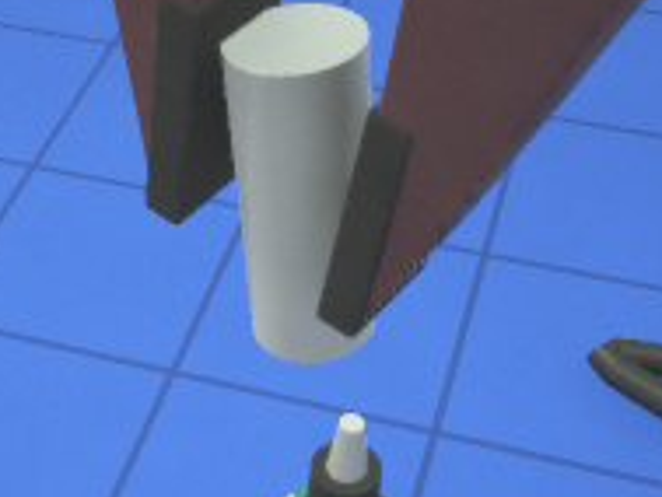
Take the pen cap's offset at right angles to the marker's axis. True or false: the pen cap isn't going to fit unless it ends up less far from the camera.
True

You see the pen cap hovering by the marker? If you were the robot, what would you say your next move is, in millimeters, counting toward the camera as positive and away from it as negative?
+1.6 mm

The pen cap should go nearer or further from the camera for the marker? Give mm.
Nearer, 1.6 mm.

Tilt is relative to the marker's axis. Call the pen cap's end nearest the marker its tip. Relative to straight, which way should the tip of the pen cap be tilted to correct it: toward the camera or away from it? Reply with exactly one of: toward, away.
away

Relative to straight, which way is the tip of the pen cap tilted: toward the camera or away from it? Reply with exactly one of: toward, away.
toward

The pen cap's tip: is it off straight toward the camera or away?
Toward, by 4°.

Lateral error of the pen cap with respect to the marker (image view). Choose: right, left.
Left

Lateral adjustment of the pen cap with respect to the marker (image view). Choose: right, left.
Right

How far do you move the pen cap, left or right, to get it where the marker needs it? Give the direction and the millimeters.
5.8 mm right

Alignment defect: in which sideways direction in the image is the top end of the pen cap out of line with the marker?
Left

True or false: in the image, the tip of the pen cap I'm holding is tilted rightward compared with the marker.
True
